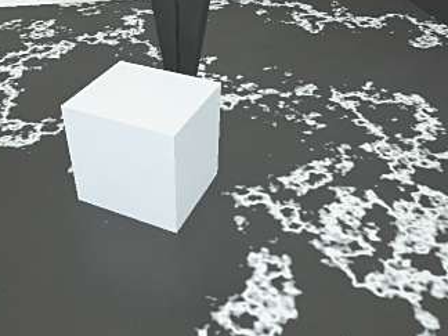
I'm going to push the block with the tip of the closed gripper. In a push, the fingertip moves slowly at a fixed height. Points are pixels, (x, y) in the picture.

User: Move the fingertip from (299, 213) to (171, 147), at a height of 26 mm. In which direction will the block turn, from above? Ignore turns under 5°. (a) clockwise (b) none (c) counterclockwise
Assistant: b
